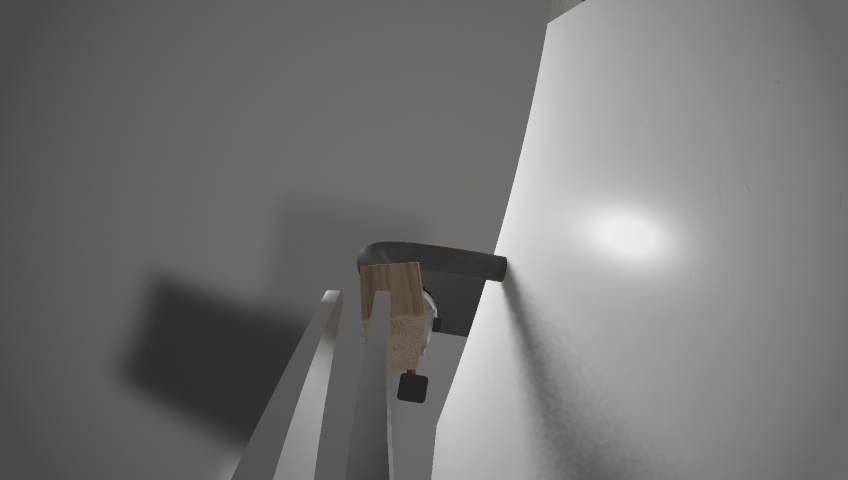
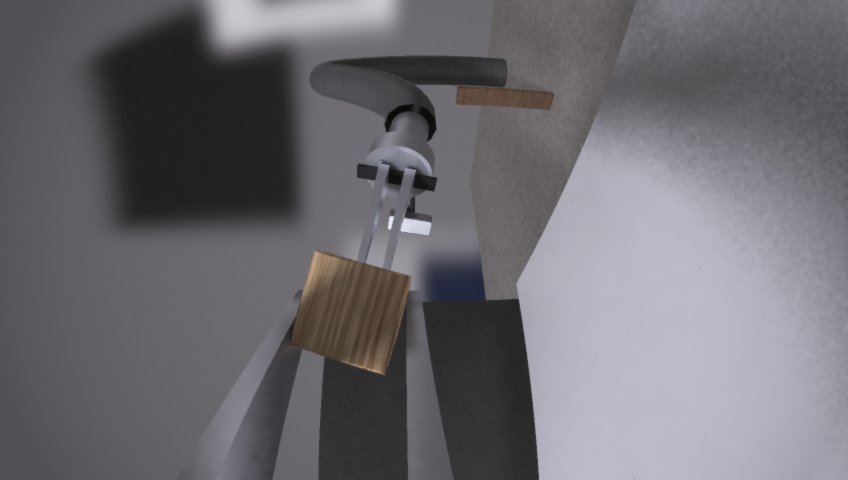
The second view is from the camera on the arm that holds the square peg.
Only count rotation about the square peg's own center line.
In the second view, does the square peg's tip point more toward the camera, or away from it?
Away
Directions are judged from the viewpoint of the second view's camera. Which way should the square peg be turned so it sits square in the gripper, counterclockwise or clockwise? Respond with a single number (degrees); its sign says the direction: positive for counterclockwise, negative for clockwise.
16.0
